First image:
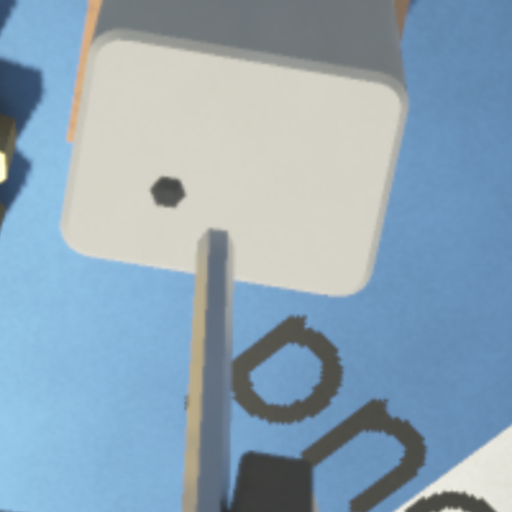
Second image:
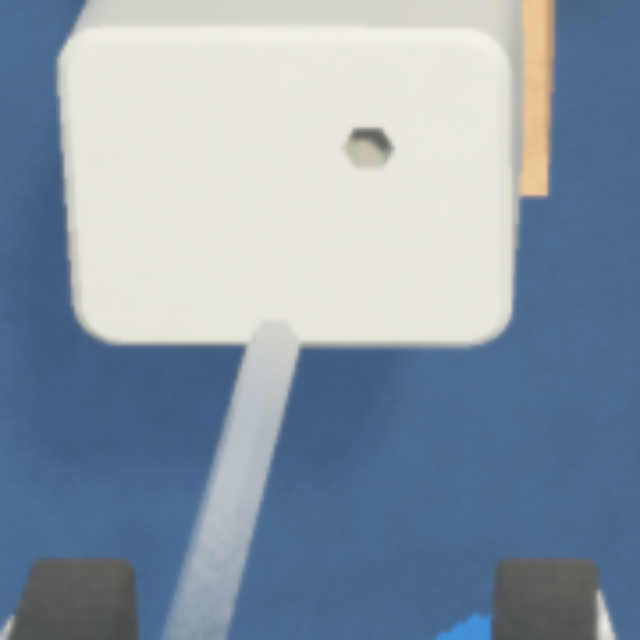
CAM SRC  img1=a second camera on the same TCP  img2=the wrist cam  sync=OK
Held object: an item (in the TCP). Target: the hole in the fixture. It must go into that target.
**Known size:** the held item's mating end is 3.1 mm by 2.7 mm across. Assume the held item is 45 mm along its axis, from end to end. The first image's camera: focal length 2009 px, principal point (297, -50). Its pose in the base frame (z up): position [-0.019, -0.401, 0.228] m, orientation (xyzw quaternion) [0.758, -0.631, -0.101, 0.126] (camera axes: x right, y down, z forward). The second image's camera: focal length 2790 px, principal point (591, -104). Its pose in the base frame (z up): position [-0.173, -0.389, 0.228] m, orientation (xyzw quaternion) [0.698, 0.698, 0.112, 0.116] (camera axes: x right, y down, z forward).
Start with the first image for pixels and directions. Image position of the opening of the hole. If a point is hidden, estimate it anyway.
(167, 192)
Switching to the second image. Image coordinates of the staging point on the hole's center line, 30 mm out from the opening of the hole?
(324, 368)
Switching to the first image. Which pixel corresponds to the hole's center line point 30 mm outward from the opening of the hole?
(146, 359)
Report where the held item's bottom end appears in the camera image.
(215, 242)
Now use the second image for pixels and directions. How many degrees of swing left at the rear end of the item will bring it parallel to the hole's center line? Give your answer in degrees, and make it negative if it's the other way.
-0.8
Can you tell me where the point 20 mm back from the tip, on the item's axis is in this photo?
(226, 516)
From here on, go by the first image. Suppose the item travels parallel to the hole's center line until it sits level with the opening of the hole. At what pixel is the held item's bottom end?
(222, 153)
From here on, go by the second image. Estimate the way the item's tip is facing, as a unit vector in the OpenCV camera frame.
[0.02, -0.32, 0.95]
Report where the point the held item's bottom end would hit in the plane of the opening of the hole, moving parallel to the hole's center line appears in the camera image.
(305, 213)
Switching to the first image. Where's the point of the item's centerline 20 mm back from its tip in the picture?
(211, 368)
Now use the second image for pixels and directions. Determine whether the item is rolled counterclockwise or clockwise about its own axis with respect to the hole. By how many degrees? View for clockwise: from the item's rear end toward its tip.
0.0 degrees
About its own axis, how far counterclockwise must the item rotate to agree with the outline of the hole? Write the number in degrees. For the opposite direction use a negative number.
0.0
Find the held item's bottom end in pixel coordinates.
(275, 339)
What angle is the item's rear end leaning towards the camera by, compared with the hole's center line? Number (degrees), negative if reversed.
-0.2
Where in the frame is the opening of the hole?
(368, 148)
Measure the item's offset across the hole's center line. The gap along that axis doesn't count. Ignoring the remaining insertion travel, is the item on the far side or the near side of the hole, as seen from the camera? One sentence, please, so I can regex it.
It is on the far side.
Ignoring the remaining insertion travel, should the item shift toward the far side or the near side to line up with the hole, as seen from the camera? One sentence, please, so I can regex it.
It should shift toward the near side.
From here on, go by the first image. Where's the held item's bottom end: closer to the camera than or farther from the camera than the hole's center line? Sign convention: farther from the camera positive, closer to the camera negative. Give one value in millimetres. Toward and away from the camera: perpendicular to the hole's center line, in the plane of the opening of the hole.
-4
